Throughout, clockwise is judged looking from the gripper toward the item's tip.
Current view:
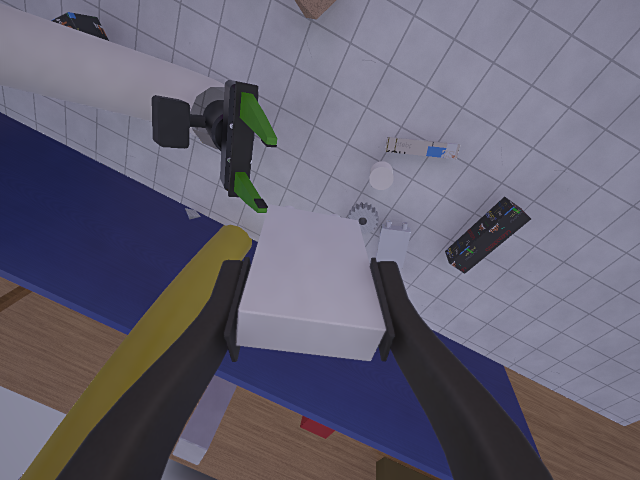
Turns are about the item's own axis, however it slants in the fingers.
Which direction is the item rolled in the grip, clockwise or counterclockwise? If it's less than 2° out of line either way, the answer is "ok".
Clockwise
